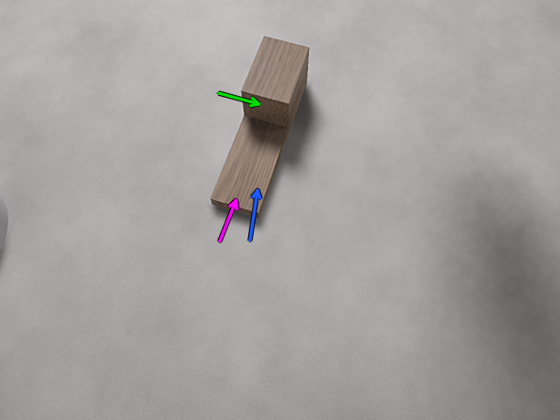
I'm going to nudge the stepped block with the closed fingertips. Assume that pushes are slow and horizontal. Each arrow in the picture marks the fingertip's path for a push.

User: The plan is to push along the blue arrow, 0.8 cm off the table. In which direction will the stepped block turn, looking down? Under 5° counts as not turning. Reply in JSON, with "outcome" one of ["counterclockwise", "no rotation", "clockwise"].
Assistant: {"outcome": "no rotation"}
